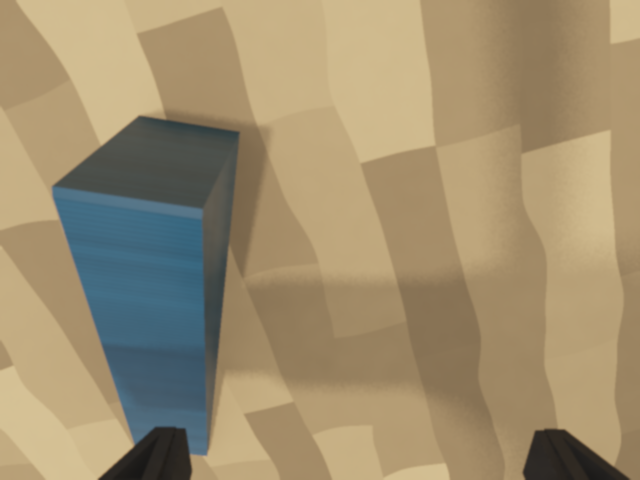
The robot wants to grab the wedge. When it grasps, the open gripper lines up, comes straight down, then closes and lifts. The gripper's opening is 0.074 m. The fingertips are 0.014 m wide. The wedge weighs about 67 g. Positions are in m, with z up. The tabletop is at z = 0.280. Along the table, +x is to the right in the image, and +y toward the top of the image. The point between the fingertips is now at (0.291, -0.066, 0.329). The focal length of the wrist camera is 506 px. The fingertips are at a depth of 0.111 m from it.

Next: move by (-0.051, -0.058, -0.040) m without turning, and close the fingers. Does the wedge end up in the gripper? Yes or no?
No

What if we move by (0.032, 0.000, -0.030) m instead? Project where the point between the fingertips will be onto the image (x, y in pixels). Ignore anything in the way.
(468, 356)

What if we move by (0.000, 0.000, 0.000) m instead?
(358, 449)

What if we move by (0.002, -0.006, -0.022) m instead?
(361, 395)
